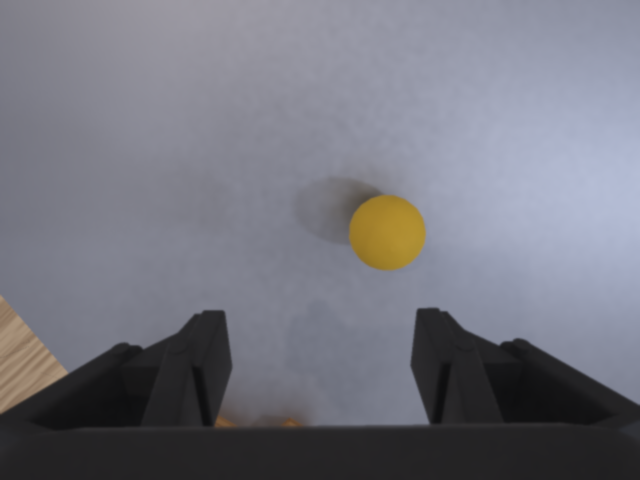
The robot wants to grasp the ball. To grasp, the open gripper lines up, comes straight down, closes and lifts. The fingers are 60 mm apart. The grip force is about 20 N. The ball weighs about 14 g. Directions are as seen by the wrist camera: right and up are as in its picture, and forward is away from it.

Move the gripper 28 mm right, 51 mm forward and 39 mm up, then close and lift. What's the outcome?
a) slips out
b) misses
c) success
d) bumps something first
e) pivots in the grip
c

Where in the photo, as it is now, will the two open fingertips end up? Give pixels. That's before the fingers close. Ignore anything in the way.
[316, 226] and [444, 225]

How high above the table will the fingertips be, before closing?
15 mm

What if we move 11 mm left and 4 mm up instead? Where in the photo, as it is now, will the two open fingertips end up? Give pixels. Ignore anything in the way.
[197, 327] and [380, 325]

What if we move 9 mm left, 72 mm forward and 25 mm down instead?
[246, 349] and [359, 348]

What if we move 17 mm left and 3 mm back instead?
[173, 342] and [362, 340]

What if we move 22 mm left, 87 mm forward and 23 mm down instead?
[229, 336] and [334, 335]
